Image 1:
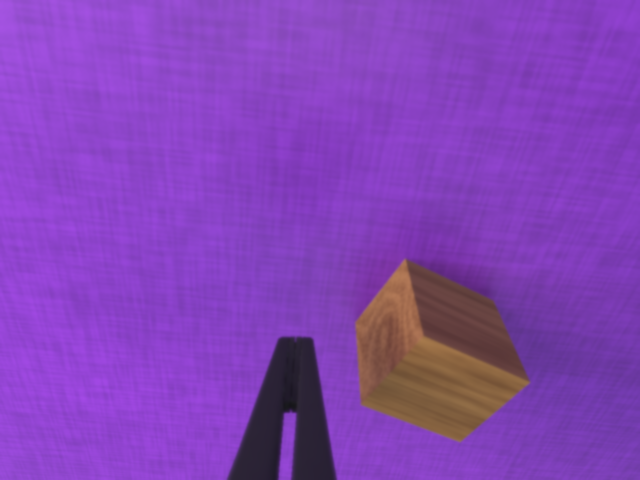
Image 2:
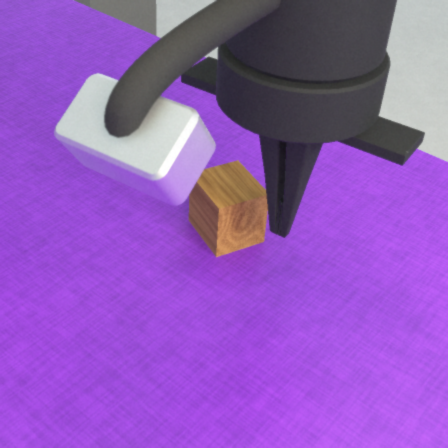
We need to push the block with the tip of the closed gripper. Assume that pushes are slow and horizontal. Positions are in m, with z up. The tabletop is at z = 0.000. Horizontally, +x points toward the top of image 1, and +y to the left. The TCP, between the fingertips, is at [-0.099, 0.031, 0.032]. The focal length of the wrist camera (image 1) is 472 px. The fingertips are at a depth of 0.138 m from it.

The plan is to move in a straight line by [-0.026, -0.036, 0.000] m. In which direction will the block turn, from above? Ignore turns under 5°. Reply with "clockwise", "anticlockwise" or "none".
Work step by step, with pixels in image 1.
The push goes from [296, 341] to [411, 401].
In image 1, it goes mostly right.
The center of mass is at [432, 348]. Projected to the push's height, it's at [440, 380].
The push's line passes below the center of mass.
Pushing right, below the center of mass, turns it counterclockwise.
Answer: anticlockwise
